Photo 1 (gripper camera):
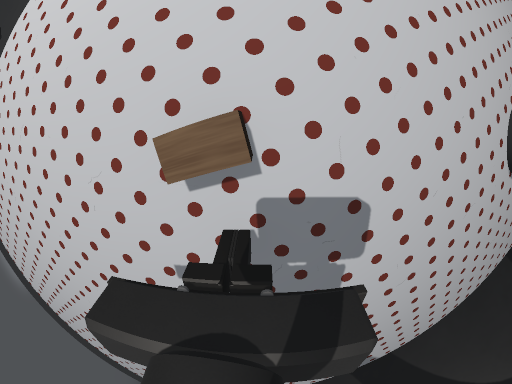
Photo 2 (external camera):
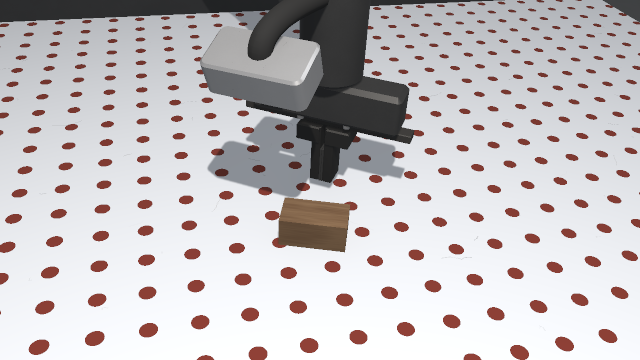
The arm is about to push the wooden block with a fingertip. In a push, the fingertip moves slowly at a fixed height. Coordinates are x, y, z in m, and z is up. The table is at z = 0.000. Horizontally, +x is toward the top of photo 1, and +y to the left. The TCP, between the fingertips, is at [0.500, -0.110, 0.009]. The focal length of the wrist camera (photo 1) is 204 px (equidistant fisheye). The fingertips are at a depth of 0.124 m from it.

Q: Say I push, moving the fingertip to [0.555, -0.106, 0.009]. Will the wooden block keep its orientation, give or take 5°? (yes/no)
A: no

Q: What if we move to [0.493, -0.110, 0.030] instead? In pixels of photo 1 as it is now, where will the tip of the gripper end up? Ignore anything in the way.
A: [234, 273]

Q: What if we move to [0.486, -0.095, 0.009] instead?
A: [215, 258]

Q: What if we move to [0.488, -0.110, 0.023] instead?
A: [236, 272]

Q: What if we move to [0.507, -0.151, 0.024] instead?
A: [308, 247]

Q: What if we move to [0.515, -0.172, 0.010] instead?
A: [337, 220]
